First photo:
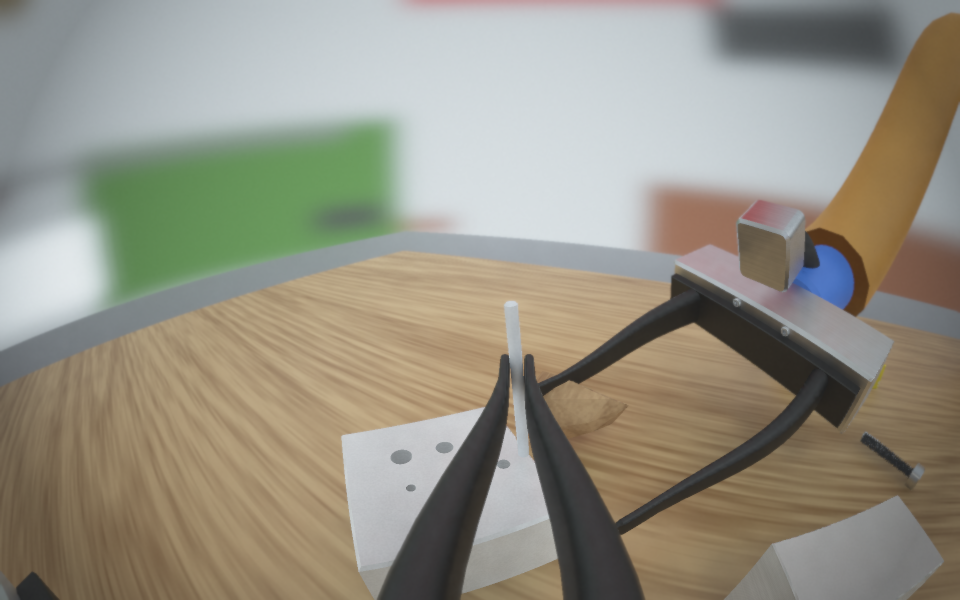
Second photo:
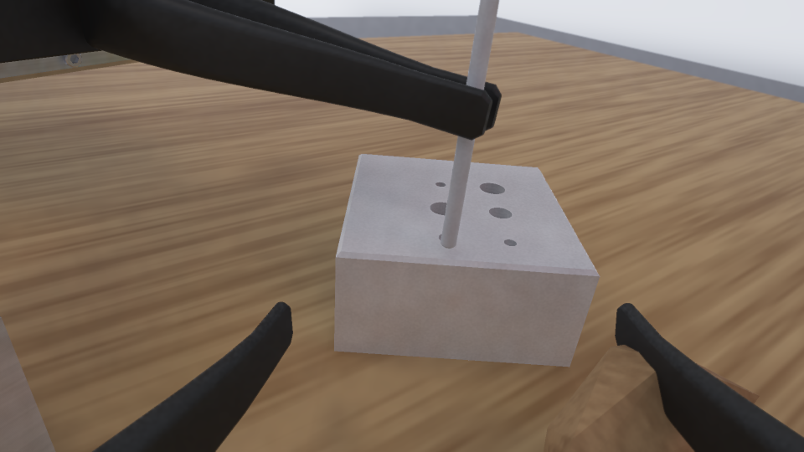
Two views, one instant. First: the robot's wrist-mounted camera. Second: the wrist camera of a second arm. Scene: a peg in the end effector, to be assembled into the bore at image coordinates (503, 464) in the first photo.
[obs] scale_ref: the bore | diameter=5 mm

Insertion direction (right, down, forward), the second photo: [-0.08, 0.87, 0.49]
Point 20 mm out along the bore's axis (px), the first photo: (504, 422)
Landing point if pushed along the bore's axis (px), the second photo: (446, 253)
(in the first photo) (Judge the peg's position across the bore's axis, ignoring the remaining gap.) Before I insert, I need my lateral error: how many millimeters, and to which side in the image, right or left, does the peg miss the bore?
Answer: 7.4 mm, right
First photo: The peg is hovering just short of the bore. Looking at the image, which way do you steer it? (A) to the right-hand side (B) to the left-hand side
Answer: B
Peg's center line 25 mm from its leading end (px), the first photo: (519, 401)
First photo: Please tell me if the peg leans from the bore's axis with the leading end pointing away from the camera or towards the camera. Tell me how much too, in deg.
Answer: 1° away
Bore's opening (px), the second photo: (447, 238)
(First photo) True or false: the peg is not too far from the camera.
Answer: False
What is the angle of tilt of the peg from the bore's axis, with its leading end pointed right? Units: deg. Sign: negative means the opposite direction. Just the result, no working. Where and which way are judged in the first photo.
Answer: +6
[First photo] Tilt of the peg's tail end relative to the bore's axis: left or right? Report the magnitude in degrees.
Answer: 6° left
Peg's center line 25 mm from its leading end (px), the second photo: (463, 153)
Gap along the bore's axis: 2.3 mm
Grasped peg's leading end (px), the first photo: (523, 454)
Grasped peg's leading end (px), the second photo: (447, 246)
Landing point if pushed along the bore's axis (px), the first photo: (523, 459)
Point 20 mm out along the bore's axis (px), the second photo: (457, 171)
